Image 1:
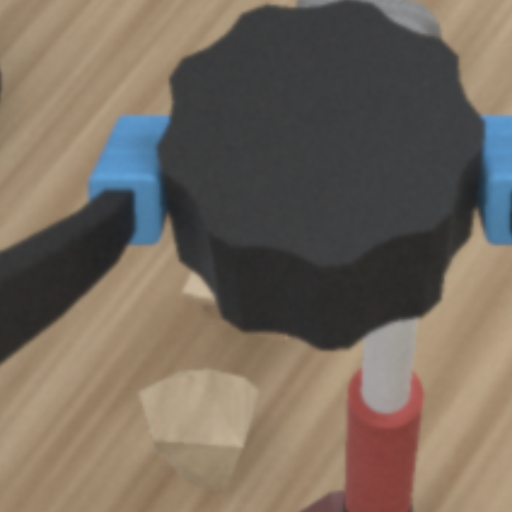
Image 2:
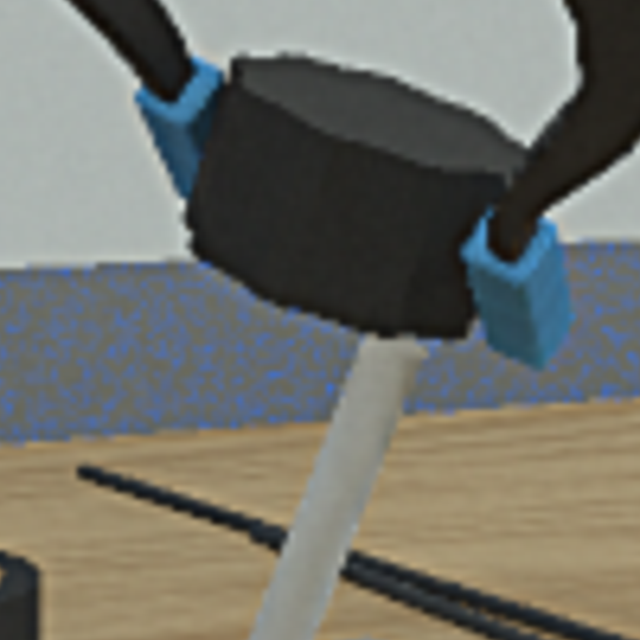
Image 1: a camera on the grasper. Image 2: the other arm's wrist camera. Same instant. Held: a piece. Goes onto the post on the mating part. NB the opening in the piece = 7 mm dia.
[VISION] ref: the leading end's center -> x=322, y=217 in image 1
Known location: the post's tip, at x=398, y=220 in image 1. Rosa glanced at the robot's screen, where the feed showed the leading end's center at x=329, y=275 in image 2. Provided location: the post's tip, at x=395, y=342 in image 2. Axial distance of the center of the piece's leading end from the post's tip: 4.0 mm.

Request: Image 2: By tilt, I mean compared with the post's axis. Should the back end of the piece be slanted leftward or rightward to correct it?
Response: It should be slanted rightward.
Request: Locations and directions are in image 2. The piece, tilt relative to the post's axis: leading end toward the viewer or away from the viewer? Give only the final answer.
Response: Away
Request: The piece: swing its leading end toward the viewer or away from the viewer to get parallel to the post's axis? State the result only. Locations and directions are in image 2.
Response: Toward
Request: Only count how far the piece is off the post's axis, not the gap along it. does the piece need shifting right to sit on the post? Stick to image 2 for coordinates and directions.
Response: yes
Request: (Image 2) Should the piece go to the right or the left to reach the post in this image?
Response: The right
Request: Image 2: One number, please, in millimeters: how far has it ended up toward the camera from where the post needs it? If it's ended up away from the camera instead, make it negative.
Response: -1 mm
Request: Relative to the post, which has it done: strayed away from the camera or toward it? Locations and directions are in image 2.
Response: away
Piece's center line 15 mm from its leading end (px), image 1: x=320, y=142
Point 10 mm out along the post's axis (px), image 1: x=401, y=169
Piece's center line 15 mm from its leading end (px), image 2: x=373, y=143
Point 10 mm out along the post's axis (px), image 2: x=428, y=255
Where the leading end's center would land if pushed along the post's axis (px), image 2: x=317, y=310
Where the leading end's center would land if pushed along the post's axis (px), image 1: x=322, y=237
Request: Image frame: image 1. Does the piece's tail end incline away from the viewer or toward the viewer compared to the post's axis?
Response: Toward
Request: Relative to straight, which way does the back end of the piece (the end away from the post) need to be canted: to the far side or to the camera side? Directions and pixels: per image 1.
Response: Far side
